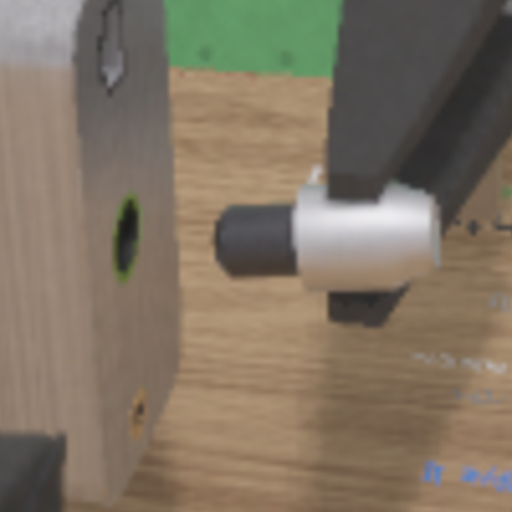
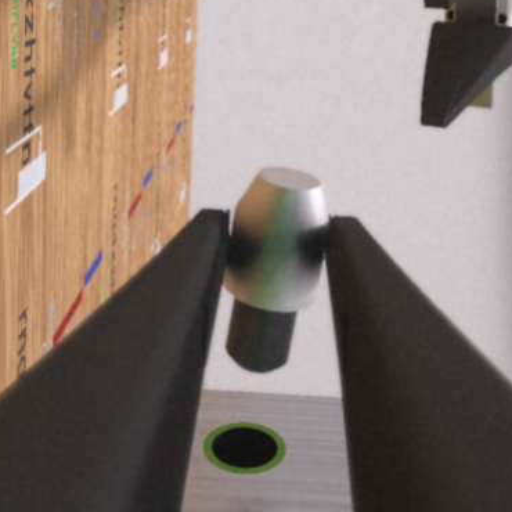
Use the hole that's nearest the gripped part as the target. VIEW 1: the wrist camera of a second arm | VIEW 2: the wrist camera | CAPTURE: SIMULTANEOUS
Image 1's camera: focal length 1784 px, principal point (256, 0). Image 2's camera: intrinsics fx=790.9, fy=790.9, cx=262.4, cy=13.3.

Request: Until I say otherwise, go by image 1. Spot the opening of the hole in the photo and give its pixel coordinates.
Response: (126, 237)
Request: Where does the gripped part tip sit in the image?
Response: (220, 242)
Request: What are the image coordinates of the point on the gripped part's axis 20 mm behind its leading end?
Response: (344, 236)
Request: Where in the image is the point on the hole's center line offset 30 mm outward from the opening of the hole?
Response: (309, 255)
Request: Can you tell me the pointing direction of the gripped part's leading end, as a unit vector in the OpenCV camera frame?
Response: [-0.97, 0.08, 0.23]
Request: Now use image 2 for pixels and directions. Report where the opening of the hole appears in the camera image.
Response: (244, 446)
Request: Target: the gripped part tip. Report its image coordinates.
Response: (255, 360)
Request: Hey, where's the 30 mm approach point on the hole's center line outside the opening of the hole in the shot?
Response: (252, 283)
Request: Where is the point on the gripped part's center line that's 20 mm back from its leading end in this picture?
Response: (275, 254)
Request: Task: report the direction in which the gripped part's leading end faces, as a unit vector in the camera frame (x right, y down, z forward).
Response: [-0.18, 0.98, 0.12]
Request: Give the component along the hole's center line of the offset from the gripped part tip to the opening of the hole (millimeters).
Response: 15.8 mm
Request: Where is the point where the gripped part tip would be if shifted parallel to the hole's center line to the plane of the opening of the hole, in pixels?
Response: (251, 444)
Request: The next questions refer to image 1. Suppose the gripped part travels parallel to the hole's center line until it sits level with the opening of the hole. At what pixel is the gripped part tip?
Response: (125, 233)
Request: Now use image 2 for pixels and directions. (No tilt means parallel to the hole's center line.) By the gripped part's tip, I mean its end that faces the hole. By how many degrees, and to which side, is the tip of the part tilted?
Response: 7.6° to the left
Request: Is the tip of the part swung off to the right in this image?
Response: No.
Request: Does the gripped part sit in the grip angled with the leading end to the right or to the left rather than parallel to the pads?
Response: left
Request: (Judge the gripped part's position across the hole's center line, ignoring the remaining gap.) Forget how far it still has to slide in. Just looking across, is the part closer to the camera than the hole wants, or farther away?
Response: farther away
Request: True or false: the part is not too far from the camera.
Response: False
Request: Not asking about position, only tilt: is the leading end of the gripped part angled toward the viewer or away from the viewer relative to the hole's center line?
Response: away
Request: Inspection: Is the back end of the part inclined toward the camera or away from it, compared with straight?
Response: The back end is inclined 3.1° toward the camera.
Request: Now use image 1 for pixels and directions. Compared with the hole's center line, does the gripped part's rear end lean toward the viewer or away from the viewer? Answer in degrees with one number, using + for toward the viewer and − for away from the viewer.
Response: 1.5
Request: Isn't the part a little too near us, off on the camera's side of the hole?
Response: Yes
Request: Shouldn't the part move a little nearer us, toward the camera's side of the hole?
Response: No
